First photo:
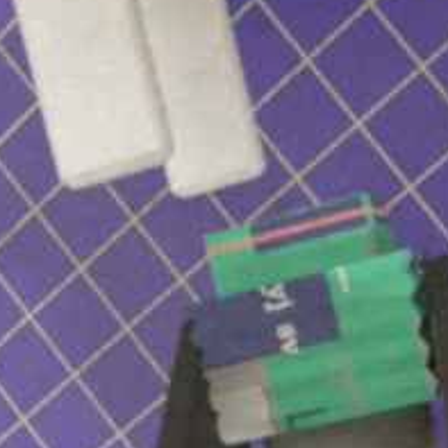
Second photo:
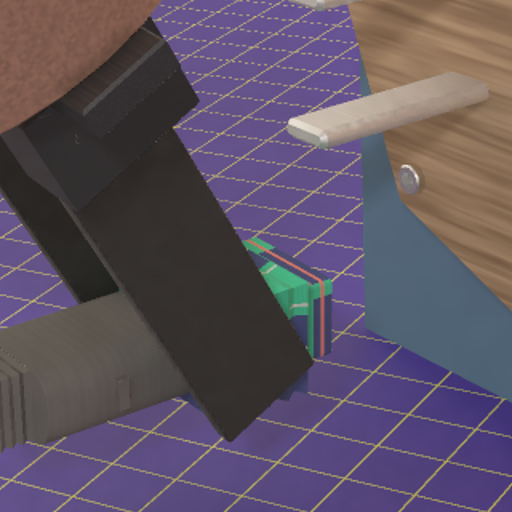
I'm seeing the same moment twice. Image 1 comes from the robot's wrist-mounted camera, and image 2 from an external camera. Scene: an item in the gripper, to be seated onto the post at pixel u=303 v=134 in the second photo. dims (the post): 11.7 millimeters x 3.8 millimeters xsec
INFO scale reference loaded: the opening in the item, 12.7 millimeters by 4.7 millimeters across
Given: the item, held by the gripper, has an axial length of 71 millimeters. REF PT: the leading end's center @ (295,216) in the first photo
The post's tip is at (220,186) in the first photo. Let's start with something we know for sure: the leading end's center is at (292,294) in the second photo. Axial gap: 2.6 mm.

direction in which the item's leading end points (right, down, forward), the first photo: [-0.24, -0.97, -0.05]
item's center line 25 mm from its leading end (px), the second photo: (182,331)
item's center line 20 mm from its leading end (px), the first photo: (329,352)
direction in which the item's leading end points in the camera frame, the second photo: [0.85, -0.25, 0.46]
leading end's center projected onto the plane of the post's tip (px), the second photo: (304,290)
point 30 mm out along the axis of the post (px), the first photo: (283,438)
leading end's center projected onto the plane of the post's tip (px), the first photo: (291,198)
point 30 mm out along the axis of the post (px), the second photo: (166,175)

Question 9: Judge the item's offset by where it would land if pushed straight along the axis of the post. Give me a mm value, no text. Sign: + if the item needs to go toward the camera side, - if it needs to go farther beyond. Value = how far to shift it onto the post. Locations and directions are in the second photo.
15.4

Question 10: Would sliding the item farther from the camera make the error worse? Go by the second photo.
Yes

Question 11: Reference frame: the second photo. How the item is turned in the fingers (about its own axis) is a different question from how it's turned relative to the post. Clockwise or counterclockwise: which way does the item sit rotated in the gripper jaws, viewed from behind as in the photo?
Counterclockwise

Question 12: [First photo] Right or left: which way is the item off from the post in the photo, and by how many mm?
Right, 8.3 mm

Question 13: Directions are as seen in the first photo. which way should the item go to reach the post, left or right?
left
